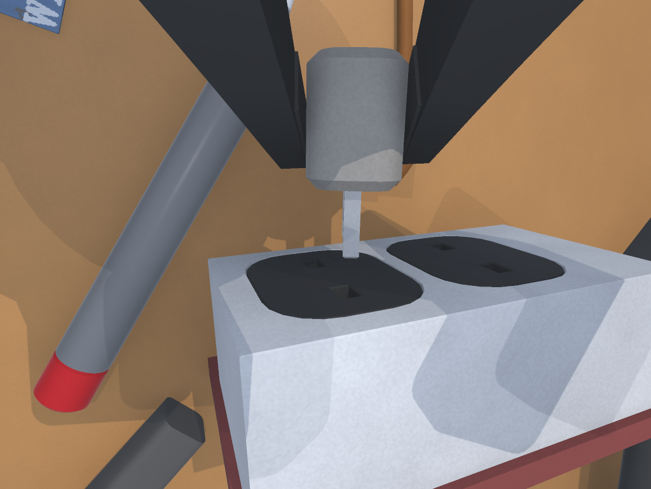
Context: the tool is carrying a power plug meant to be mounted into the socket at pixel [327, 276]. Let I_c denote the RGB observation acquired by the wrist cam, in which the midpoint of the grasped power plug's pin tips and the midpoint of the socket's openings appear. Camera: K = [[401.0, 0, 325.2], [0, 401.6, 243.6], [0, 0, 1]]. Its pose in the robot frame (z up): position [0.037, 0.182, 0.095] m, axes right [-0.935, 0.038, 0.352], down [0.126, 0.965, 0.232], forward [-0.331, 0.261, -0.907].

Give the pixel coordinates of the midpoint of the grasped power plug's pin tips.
(349, 244)

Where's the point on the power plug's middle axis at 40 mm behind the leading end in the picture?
(354, 95)

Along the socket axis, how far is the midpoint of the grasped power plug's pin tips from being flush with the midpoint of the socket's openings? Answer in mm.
3 mm

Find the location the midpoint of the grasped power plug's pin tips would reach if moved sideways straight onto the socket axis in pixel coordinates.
(327, 264)

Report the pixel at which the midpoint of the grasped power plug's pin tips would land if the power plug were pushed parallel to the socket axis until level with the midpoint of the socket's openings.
(349, 255)

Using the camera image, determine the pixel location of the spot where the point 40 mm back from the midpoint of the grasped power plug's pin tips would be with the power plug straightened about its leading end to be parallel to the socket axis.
(348, 94)

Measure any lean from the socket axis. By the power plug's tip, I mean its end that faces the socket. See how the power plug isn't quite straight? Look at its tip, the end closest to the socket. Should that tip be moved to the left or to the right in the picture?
Right

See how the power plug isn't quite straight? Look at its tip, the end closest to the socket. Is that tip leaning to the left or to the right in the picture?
Left

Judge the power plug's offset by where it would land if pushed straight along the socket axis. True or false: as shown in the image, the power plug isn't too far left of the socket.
True

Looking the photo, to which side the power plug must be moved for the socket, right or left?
Left

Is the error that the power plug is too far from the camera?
Yes

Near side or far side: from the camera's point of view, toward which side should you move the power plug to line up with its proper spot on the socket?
Near side

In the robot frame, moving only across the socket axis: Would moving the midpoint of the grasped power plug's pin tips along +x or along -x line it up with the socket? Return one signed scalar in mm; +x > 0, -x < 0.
12

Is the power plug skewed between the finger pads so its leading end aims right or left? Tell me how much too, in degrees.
Left, 3°

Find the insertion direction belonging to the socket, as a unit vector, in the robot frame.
[0.02, 1.00, 0.00]

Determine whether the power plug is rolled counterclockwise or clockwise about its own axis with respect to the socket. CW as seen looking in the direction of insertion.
Clockwise

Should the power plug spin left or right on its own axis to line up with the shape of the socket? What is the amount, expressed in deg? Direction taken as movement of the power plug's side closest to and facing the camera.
Right, 22°

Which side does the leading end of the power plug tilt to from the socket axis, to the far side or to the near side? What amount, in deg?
Near side, 1°

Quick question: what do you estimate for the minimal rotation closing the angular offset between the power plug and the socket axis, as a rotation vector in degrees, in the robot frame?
[0, 0, 2]

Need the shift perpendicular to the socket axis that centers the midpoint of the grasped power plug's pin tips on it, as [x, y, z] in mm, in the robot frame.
[12.0, -0.2, 14.3]
